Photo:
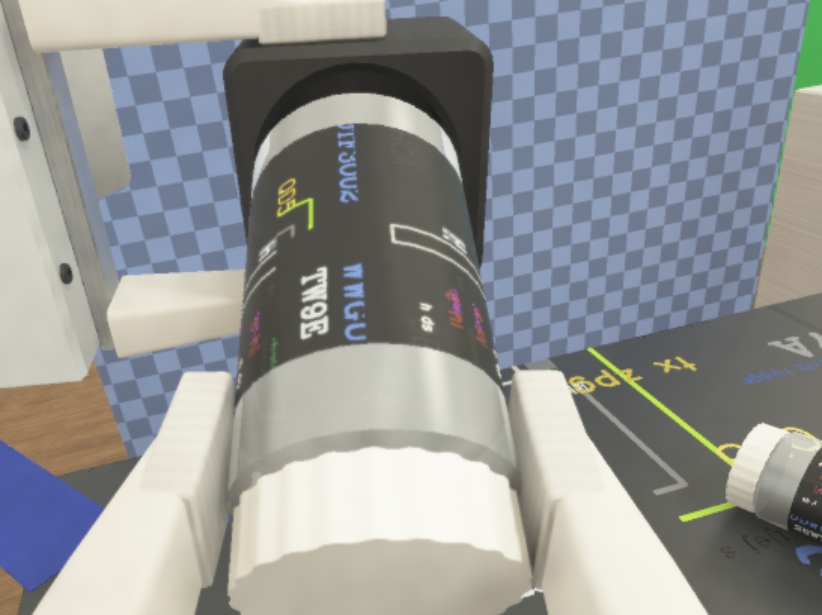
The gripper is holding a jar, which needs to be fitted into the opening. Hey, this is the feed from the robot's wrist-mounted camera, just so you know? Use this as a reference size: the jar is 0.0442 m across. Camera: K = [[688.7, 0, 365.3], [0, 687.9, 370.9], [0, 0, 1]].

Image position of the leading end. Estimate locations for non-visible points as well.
(356, 180)
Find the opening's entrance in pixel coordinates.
(358, 175)
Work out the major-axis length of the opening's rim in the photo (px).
192 px
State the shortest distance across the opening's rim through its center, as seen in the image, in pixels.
189 px
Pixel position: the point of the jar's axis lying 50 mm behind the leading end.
(367, 364)
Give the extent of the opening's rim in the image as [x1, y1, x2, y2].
[261, 73, 453, 263]
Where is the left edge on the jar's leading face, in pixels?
(265, 189)
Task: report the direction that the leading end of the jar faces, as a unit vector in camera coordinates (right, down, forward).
[-0.05, -0.81, 0.59]
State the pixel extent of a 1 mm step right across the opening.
4.2
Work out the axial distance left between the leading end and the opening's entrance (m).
0.0137 m
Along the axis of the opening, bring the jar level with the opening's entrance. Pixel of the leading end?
(354, 162)
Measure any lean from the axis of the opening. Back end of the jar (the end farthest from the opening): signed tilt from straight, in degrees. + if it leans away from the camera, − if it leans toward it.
21°
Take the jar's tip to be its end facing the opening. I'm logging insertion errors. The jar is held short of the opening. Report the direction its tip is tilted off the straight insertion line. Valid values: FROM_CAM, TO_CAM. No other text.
TO_CAM
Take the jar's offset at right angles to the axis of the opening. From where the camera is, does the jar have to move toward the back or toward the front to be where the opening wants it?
back
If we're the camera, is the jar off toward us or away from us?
toward us
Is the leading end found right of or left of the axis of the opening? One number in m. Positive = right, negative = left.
-0.0005
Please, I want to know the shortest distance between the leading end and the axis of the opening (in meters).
0.0031 m
